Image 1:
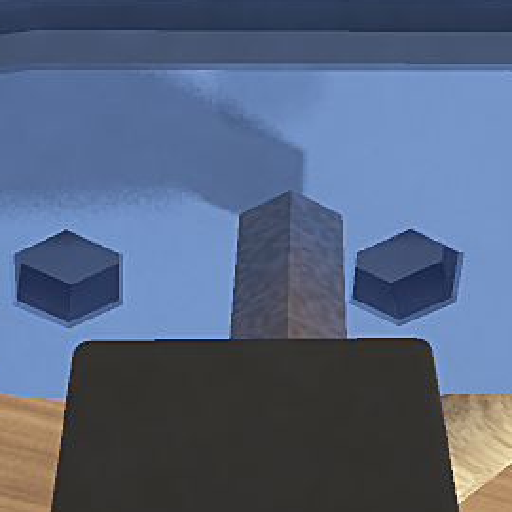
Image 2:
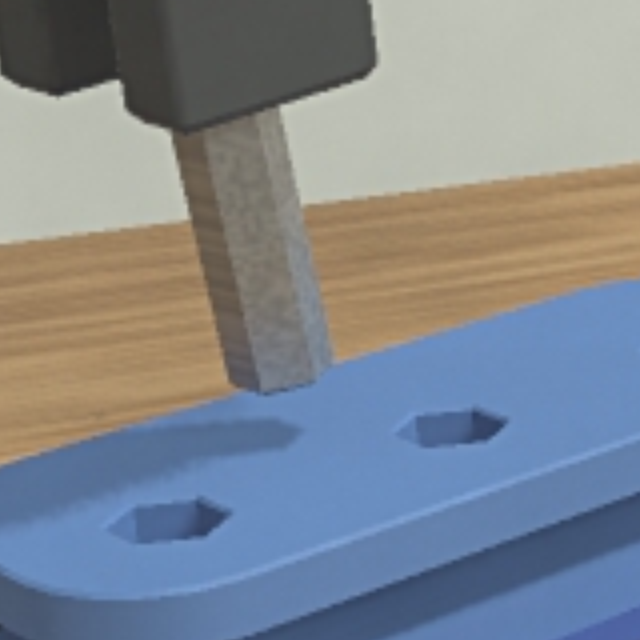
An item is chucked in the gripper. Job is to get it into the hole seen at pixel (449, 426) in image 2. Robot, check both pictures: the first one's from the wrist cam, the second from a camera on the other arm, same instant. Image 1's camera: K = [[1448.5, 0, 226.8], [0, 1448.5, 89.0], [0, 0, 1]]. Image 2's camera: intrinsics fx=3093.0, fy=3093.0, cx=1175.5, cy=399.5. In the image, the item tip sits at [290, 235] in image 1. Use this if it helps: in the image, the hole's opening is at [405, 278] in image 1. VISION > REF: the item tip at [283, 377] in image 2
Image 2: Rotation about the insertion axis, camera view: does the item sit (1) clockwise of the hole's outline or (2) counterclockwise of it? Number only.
2
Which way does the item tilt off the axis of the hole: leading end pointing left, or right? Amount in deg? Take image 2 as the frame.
7 deg right
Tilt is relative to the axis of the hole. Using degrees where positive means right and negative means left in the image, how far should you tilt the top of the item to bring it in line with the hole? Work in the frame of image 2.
7°
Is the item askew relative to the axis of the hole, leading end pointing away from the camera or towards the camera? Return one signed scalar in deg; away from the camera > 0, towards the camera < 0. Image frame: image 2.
0
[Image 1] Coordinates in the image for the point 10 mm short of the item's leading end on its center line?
[289, 315]
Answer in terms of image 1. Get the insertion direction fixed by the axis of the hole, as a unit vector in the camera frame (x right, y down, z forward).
[-0.05, -0.54, 0.84]
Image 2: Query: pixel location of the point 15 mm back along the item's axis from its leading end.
[246, 214]
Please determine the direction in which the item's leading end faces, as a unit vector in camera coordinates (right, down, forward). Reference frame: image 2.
[0.10, 0.91, 0.39]
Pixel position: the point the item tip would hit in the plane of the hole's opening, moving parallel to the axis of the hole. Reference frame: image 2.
[289, 433]
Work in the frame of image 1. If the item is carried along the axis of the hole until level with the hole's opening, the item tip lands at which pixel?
[285, 195]
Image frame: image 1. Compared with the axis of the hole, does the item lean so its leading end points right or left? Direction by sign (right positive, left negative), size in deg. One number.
5
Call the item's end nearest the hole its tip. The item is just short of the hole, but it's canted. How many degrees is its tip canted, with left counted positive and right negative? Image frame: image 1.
-5°
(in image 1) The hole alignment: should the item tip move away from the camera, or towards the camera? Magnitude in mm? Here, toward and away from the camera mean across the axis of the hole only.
11 mm away
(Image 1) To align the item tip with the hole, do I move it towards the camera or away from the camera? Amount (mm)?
11 mm away
